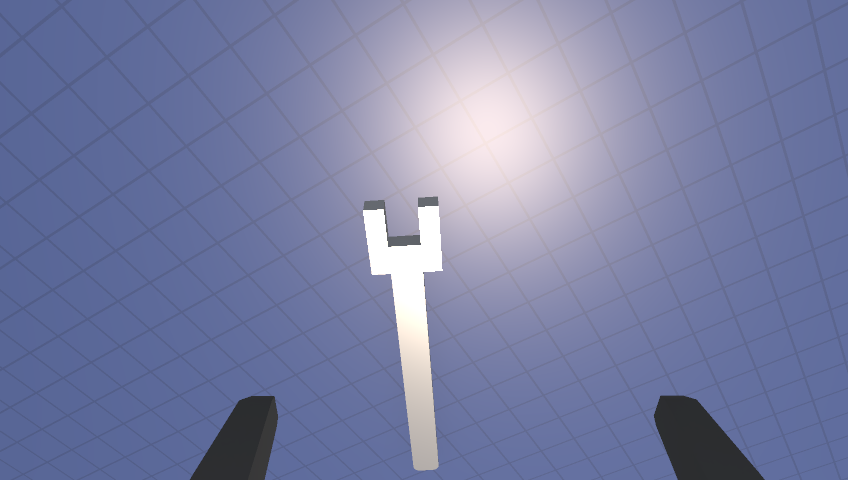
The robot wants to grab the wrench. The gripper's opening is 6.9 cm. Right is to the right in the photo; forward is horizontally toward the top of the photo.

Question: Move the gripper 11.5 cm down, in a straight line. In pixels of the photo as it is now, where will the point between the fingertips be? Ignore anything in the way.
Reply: [441, 152]

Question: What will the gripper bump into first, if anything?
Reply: Nothing
